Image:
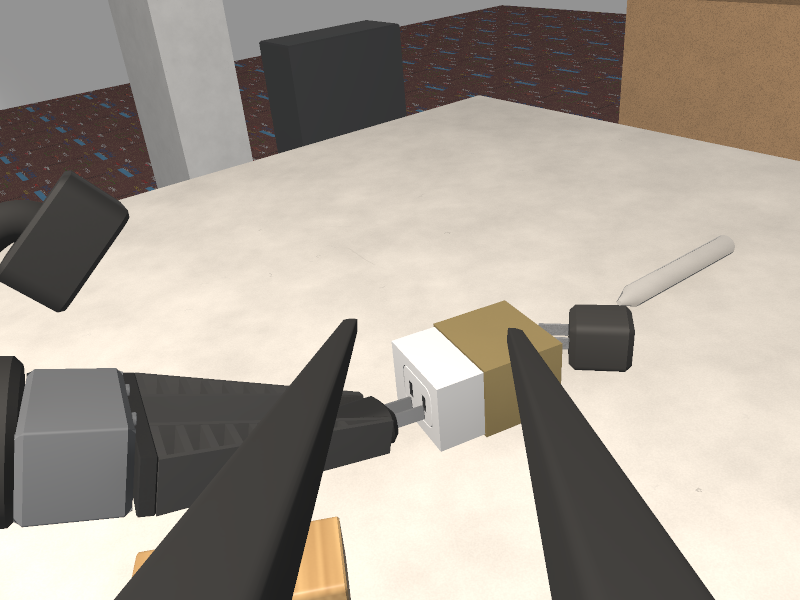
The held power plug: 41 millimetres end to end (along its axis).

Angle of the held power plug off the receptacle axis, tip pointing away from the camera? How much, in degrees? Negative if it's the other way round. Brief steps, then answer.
If it were straight, the held power plug would be seen about 71° from end-on
It's seen about 70° from end-on
Its tail end leans 71 - 70 = 1° nearer to the camera, so its tip points further from the camera
So: 1
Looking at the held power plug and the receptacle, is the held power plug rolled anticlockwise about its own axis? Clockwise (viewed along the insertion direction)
Yes
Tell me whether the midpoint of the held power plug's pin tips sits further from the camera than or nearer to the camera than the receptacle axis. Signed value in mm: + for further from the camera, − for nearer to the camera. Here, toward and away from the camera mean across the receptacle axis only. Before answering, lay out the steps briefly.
Tip at [417, 407], receptacle at [417, 396]
Gap along the axis ≈ 0.4 mm
Pushed straight in, it lands at [418, 407]
Its miss has a component of 2.8 px further from the camera
Scale that way ≈ 0.71 px/mm
Offset = 2.8 / 0.71 = 3.9 mm
So: 3.9
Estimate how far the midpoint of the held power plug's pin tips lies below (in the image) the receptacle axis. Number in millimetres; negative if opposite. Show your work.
Tip at [417, 407], receptacle at [417, 396]
Gap along the axis ≈ 0.4 mm
Pushed straight in, it lands at [418, 407]
Its miss has a component of 10.6 px toward the bottom of the picture
Scale that way ≈ 2.23 px/mm
Offset = 10.6 / 2.23 = 4.8 mm
So: 4.8
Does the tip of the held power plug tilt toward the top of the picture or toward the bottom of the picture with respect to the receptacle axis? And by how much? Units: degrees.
Down, 2 degrees
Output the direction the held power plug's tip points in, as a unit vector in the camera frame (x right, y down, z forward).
[0.90, -0.23, 0.37]
